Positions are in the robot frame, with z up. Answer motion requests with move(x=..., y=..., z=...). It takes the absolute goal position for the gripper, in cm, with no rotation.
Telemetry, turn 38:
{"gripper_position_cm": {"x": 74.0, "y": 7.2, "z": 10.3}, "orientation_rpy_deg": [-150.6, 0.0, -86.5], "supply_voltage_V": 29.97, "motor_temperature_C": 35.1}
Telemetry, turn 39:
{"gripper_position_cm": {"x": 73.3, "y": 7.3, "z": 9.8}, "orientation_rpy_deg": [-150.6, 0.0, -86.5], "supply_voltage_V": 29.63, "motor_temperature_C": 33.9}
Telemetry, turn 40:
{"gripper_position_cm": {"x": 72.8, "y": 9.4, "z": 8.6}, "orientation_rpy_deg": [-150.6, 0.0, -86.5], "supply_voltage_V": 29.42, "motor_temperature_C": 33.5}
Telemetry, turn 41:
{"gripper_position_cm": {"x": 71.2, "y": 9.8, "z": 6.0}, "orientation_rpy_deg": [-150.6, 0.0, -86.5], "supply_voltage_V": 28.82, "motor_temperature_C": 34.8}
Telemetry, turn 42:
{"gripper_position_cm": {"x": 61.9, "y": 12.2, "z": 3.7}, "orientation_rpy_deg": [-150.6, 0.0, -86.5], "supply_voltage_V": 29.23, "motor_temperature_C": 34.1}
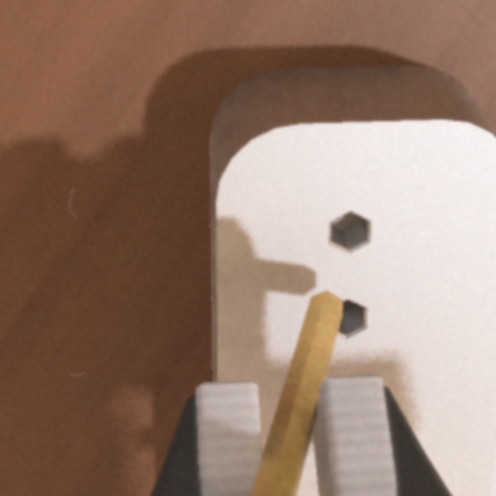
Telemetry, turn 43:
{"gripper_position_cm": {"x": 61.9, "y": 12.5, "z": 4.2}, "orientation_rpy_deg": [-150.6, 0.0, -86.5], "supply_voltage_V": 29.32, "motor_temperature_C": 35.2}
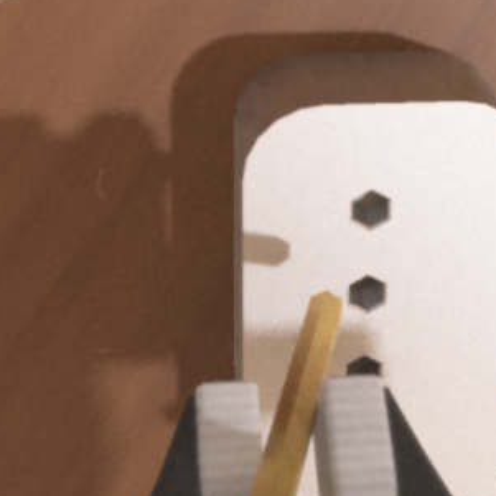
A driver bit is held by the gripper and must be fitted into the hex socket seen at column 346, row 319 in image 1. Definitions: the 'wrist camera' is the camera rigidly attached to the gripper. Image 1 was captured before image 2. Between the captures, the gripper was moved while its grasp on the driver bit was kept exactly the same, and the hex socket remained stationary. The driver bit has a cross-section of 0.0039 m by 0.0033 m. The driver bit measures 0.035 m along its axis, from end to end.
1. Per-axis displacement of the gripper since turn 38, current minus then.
{"x": -12.1, "y": 5.3, "z": -6.1}
